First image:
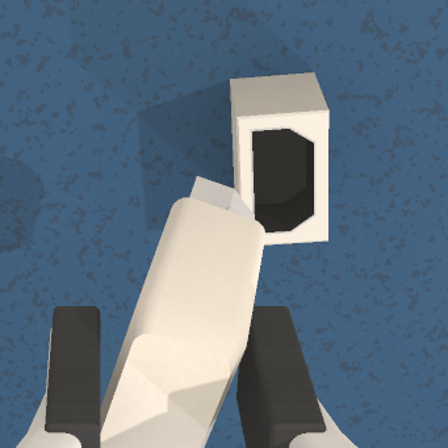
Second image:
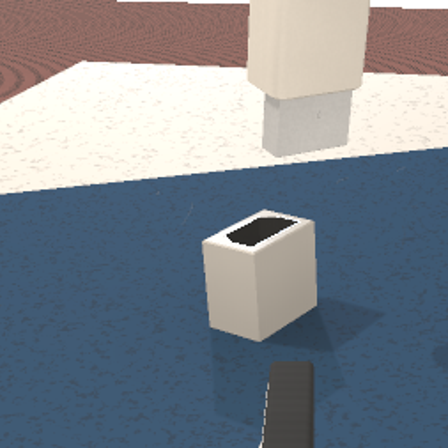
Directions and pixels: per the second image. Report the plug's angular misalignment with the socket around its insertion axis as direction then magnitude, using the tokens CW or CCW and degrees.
CW 22
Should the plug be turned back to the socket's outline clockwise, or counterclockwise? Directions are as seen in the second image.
counterclockwise
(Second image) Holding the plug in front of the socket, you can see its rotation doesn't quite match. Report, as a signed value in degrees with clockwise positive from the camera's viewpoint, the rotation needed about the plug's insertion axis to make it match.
-22 degrees
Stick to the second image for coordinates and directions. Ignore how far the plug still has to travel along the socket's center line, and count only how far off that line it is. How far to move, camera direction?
9 mm away from the camera.
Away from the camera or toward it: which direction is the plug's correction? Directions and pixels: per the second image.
Away from the camera.
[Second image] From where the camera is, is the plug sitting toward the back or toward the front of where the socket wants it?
front
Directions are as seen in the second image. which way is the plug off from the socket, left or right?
right
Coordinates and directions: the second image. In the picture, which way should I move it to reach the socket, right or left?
left
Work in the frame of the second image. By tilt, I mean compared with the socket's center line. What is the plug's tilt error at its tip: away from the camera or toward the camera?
The tip is off by 5° away from the camera.
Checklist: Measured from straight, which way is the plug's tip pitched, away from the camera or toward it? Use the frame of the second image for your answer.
The tip is pitched 5° away from the camera.
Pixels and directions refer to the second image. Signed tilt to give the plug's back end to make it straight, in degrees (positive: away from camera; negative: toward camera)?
+5°
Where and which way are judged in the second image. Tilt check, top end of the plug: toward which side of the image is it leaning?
Right
